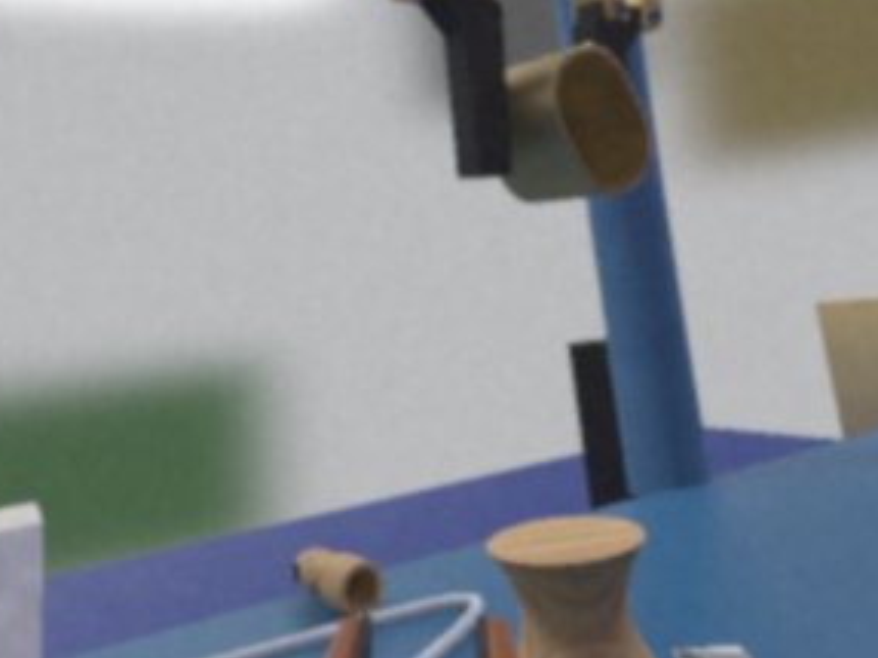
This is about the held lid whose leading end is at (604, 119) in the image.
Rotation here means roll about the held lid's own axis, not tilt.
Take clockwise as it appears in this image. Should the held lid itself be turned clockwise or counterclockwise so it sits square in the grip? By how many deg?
Clockwise, 31 degrees
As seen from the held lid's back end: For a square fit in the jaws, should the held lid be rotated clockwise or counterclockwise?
Counterclockwise
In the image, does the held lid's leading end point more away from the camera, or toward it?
Toward
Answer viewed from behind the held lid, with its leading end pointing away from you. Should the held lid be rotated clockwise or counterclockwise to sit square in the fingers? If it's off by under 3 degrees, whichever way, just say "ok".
Counterclockwise
